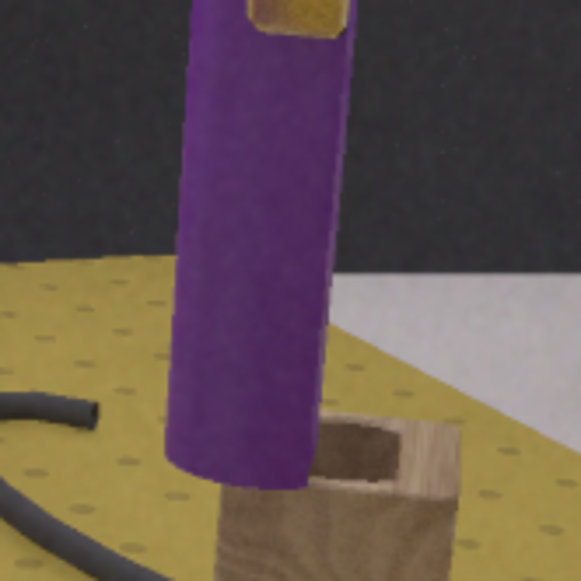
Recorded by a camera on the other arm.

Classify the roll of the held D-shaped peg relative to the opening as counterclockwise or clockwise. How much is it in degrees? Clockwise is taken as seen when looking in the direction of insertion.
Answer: 0°
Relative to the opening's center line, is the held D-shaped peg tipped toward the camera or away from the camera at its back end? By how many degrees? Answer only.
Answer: 1° away
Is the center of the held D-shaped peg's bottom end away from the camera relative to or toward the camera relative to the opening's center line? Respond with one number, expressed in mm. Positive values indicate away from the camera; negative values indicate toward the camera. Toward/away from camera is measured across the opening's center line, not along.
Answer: -11
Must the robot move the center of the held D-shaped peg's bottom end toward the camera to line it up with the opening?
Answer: No
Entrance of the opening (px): (346, 447)
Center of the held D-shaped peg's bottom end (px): (258, 456)
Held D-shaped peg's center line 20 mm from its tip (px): (272, 289)
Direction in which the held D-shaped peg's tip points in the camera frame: [-0.10, 0.93, 0.35]
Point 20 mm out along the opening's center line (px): (362, 288)
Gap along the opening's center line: 2 mm
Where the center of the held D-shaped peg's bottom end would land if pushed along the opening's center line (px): (257, 469)
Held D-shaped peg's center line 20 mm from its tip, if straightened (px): (272, 290)
